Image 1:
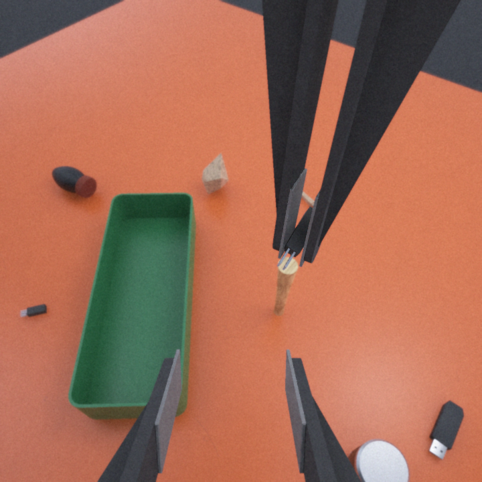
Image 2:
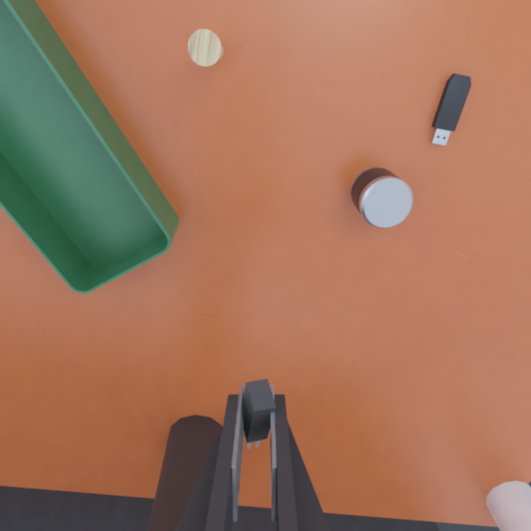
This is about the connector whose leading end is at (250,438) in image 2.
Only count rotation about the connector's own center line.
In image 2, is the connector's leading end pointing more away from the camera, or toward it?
Away
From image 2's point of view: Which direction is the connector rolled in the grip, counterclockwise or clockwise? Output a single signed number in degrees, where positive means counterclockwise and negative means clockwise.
15
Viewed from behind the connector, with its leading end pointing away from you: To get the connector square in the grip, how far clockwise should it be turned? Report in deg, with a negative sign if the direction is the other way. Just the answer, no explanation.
15
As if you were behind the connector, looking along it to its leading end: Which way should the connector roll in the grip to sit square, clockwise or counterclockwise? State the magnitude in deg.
Clockwise, 15°
